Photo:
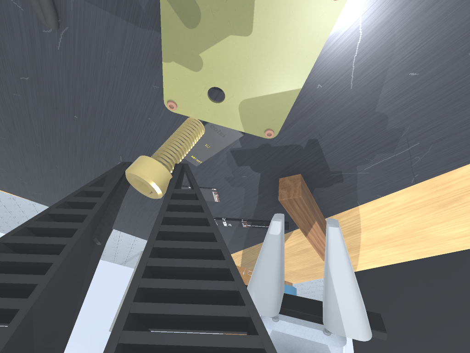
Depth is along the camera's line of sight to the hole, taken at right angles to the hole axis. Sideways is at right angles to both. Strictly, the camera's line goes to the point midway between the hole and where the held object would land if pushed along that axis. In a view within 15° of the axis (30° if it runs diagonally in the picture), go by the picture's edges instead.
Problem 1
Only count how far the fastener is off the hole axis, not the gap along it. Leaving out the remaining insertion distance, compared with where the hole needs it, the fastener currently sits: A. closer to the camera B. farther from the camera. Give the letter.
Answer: A
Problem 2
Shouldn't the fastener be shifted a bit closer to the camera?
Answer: No
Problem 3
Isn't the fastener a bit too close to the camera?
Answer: Yes
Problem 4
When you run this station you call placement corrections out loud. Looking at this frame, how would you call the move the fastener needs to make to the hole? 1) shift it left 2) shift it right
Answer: 2
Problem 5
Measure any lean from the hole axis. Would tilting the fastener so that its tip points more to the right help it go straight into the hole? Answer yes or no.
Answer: no
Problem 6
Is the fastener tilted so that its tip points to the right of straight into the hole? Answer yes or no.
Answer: yes
